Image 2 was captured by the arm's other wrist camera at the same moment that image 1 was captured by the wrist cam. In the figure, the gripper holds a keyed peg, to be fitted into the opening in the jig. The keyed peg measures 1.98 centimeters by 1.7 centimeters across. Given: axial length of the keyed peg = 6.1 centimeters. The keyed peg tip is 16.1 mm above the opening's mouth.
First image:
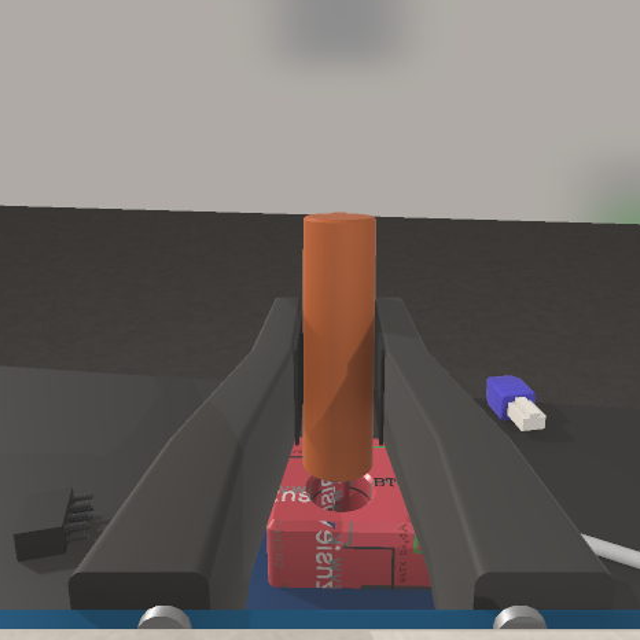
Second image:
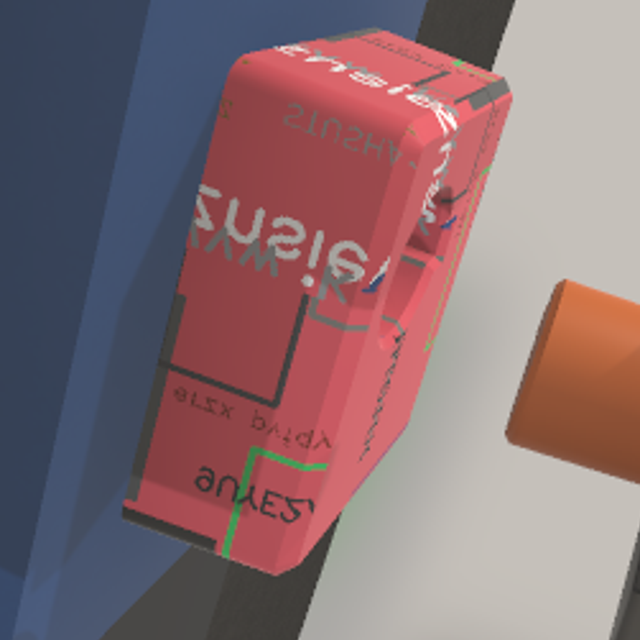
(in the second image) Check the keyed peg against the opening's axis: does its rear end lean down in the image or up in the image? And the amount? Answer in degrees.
2.4 degrees up

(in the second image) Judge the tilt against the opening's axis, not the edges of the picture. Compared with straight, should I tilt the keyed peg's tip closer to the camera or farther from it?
Farther from the camera.

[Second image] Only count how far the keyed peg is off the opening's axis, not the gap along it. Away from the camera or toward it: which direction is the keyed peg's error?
Toward the camera.

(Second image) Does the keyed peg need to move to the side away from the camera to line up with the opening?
Yes
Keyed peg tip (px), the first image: x=337, y=465
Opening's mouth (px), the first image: x=340, y=487
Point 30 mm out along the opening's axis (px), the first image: x=341, y=387
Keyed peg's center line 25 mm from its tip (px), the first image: x=338, y=366
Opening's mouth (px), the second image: x=417, y=267
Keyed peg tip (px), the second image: x=530, y=358
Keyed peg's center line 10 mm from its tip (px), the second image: x=626, y=389
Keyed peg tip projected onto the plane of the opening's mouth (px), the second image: x=376, y=299
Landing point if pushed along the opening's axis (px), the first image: x=337, y=521
